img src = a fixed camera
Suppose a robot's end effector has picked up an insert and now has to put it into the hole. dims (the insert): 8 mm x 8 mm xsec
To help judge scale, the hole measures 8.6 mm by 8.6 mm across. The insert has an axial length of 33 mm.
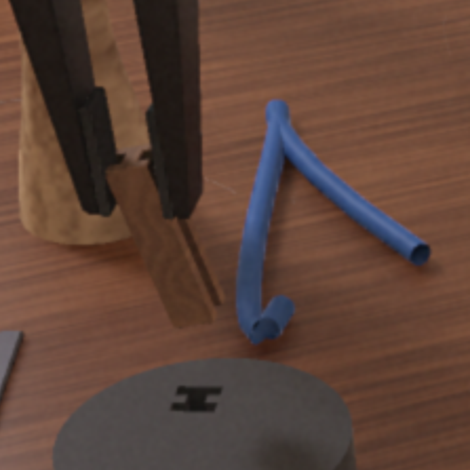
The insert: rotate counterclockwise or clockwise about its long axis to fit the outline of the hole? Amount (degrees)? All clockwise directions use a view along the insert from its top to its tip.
5° counterclockwise
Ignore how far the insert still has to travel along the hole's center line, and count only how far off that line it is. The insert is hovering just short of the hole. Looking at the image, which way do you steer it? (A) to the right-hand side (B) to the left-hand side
B
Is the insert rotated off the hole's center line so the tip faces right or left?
Right
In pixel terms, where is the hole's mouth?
[196, 398]
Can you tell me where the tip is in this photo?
[200, 313]
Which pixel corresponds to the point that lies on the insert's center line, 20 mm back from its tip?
[159, 220]
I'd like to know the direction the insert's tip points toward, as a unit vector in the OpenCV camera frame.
[0.24, 0.74, 0.63]
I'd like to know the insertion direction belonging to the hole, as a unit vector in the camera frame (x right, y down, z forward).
[0.02, 0.79, 0.61]
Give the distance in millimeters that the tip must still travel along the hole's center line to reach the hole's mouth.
18.2 mm
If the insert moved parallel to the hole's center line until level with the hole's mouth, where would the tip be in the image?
[213, 396]
